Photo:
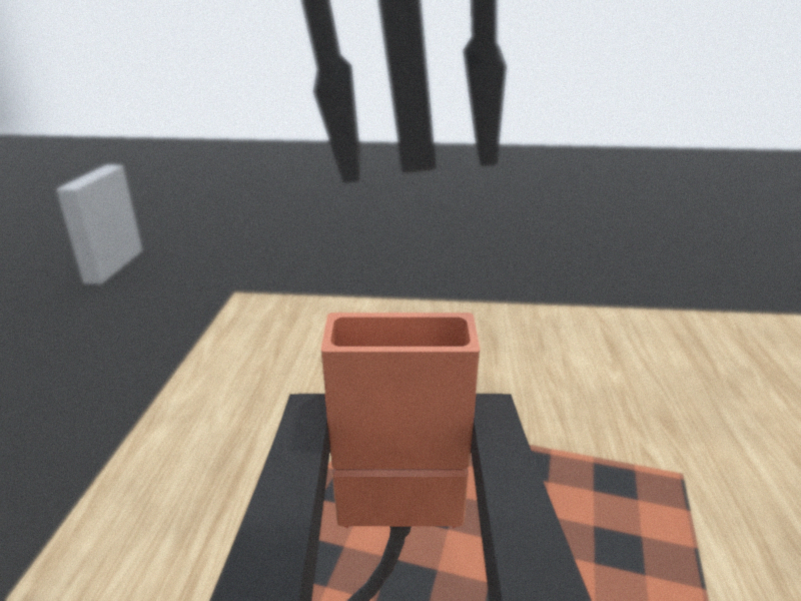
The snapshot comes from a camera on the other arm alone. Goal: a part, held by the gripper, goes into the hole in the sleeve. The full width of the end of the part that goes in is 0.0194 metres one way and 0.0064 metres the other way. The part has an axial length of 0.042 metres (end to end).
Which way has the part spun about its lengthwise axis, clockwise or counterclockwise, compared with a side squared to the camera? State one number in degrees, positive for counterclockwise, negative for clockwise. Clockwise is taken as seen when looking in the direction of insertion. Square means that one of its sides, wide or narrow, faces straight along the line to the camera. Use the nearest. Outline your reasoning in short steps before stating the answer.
Across its tip, its midline runs from [343, 167] to [494, 149]
Square to the camera, that would run from [343, 168] to [494, 148]
So it's rolled about 1° clockwise
=> -1
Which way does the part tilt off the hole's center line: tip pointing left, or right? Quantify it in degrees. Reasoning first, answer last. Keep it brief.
Tip at [418, 158]
10 mm back along its center line: [408, 74]
If it were straight, that would be at [419, 66]
The difference has a component of 11.3 px left
At about 9.57 px/mm, that's 11.3 / 9.57 = 1.2 mm
Its tail end leans asin(1.2 / 10) = 7° that way, so its tip points right
=> Right, 7 deg
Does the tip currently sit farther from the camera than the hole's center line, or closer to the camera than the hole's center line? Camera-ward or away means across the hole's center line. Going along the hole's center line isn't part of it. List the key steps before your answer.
Tip at [418, 158], hole at [400, 331]
Gap along the axis ≈ 29.2 mm
Pushed straight in, it lands at [414, 359]
Its miss has a component of 28.0 px closer to the camera
Scale that way ≈ 4.04 px/mm
Offset = 28.0 / 4.04 = 6.9 mm
=> Closer
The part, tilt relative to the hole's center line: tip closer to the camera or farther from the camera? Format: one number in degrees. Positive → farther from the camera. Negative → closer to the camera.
14
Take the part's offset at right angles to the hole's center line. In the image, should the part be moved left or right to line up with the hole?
Left
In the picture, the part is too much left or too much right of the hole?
Too much right
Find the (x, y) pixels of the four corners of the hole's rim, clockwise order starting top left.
[334, 316], [466, 316], [471, 346], [329, 346]
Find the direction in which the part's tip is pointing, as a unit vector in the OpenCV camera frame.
[0.12, 0.69, 0.72]
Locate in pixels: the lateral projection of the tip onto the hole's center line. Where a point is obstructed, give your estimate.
[400, 140]
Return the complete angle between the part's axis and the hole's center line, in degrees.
16 deg
